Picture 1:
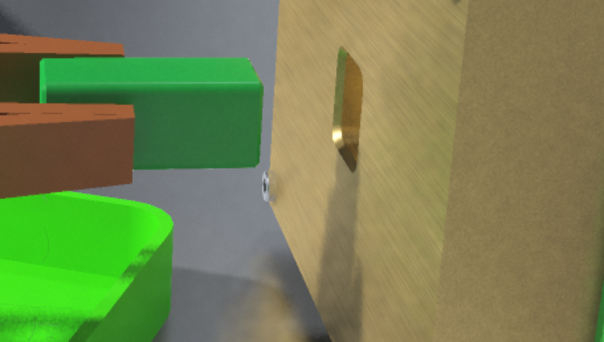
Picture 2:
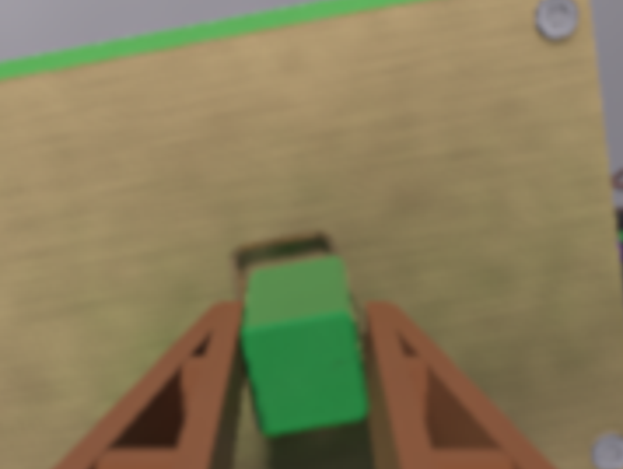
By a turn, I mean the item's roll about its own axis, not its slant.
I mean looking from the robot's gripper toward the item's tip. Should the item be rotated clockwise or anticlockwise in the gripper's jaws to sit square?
clockwise
